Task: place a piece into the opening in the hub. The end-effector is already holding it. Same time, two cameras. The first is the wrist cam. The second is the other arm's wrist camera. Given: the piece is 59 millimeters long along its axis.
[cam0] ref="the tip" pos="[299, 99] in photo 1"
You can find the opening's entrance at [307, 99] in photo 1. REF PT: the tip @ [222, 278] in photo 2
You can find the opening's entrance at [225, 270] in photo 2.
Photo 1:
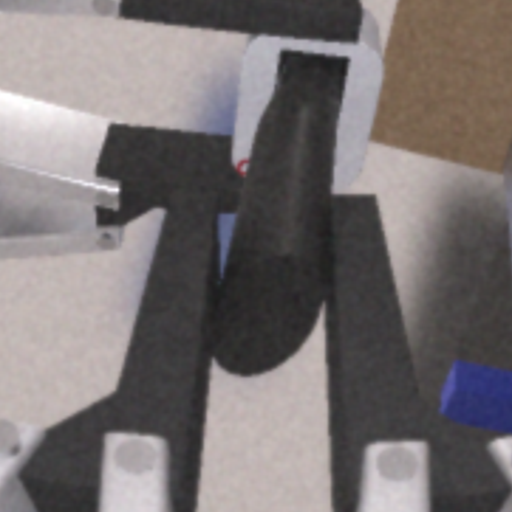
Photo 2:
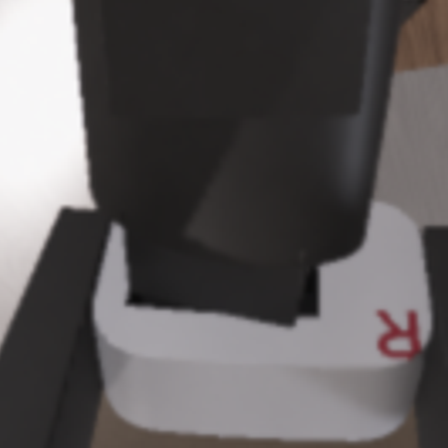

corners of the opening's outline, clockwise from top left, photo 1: [280, 48], [350, 57], [333, 146], [267, 138]
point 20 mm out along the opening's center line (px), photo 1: [304, 160]
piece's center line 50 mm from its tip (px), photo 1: [270, 280]
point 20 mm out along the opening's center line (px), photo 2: [226, 152]
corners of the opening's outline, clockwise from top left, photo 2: [141, 224], [318, 235], [319, 319], [124, 306]
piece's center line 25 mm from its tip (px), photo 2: [225, 131]
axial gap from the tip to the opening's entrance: 1 mm
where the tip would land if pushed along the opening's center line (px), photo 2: [222, 281]
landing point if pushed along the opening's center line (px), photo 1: [299, 97]
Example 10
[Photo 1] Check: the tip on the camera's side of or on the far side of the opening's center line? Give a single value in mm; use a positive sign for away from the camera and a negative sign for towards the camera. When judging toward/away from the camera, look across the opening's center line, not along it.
0
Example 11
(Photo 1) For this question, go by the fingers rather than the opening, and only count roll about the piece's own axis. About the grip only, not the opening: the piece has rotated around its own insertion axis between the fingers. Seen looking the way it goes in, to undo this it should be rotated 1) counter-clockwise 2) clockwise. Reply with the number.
1
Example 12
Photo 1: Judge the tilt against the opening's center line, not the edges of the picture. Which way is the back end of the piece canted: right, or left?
It's canted left.
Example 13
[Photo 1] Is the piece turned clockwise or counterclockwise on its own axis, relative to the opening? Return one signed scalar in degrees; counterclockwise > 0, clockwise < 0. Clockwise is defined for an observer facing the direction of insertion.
-10.6
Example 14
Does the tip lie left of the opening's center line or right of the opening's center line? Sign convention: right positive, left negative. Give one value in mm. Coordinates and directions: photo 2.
0
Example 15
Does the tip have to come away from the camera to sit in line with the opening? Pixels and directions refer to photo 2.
yes
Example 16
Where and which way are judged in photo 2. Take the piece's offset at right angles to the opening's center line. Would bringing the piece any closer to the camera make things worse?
Yes
